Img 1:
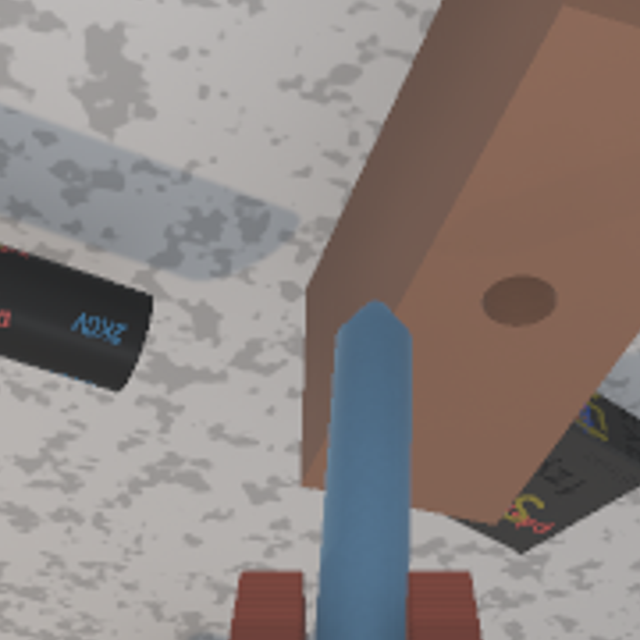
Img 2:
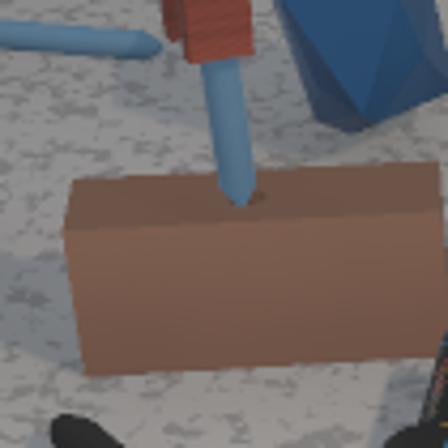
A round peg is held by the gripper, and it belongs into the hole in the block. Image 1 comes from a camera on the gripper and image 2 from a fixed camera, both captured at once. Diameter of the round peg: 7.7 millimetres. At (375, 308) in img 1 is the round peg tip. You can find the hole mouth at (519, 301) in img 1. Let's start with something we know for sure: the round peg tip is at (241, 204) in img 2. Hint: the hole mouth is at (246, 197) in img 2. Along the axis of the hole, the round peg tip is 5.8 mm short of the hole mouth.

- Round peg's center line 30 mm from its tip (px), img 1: (364, 558)
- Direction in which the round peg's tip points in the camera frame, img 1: [0.04, -0.67, 0.74]
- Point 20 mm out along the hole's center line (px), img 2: (236, 109)
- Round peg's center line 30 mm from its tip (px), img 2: (220, 70)
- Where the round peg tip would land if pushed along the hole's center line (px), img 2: (244, 230)
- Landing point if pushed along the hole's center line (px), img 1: (375, 267)
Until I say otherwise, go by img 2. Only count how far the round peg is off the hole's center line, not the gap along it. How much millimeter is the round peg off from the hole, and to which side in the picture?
1 mm to the left
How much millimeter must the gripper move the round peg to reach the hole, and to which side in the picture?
1 mm to the right
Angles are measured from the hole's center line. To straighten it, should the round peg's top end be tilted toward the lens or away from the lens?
Away from the lens, 3 degrees.
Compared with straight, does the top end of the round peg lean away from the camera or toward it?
toward
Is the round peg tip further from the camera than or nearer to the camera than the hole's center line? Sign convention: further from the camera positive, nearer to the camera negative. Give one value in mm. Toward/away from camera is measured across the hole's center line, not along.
-17
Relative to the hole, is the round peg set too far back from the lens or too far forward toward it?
Too far forward toward the lens, 17 mm.
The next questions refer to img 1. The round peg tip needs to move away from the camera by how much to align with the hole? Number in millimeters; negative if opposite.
7
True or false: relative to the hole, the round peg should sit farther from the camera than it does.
True
